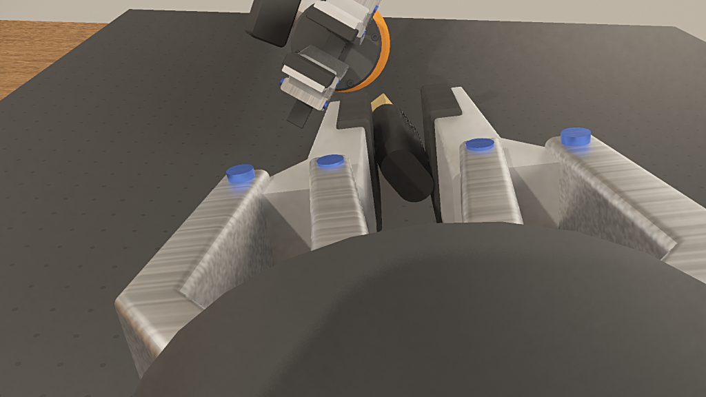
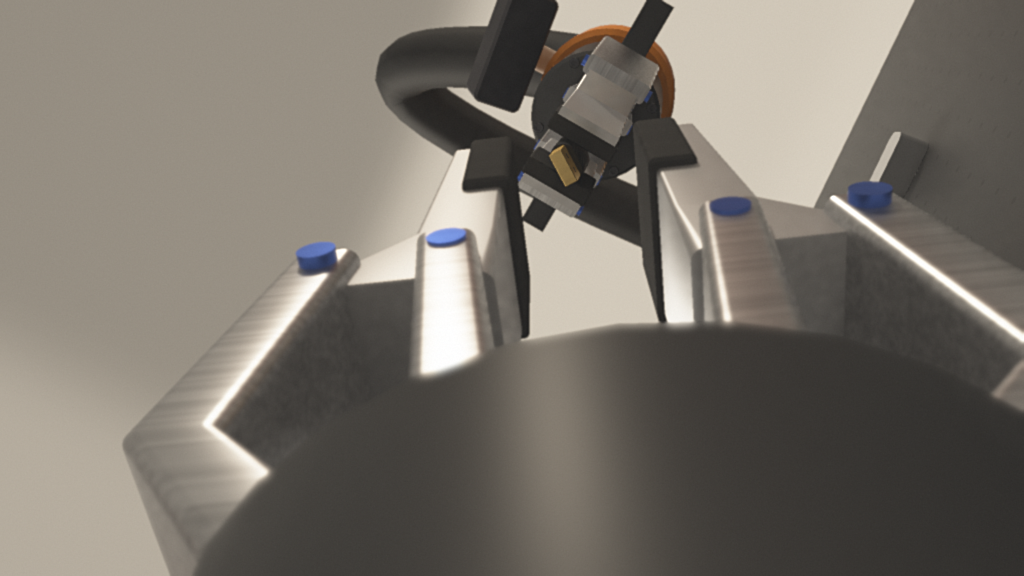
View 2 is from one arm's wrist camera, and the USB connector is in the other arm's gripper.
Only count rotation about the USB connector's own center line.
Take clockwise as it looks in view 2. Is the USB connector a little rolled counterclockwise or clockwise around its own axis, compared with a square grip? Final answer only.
Clockwise

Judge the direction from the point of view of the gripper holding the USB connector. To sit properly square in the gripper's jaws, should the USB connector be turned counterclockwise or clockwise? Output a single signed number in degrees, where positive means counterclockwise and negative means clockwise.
-32

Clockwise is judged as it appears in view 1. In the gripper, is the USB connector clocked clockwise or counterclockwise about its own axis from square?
Counterclockwise
